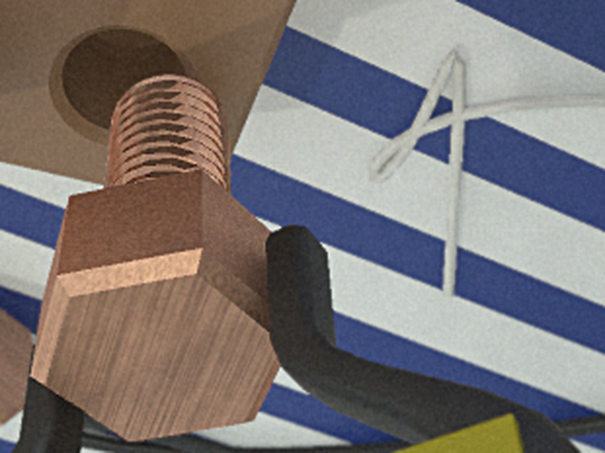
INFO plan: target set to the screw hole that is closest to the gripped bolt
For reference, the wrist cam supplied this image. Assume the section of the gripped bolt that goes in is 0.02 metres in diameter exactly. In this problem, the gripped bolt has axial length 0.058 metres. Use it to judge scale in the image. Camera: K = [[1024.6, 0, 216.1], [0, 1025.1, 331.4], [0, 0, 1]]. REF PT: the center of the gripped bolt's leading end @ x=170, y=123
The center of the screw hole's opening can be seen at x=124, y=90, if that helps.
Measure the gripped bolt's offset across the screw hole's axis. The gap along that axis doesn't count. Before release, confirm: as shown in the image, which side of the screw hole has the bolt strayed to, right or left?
Right
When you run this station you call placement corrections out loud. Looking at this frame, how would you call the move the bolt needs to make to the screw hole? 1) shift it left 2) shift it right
1
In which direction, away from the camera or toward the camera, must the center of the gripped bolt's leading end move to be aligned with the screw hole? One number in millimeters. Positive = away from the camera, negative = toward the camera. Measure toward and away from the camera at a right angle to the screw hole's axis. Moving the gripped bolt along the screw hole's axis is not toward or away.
-2.5
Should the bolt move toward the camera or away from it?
toward
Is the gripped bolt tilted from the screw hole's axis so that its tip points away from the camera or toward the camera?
Away
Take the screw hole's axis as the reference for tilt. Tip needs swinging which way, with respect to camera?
Toward the camera.
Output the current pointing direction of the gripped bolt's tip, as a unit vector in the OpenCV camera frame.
[-0.01, -0.68, 0.73]
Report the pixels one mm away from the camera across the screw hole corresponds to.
4.8
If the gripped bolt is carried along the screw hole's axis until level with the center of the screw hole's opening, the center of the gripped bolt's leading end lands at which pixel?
x=170, y=106
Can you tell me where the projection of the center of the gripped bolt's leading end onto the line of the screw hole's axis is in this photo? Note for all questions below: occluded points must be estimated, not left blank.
x=122, y=107
